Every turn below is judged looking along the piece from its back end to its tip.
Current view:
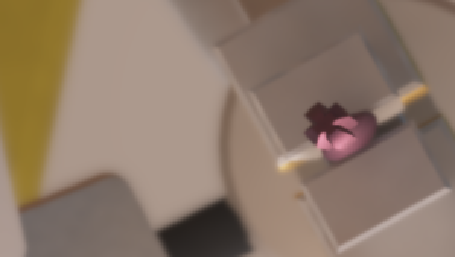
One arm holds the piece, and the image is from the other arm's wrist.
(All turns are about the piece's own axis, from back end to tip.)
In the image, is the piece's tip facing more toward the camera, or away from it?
toward

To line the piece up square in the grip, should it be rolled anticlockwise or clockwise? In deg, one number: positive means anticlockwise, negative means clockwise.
+14
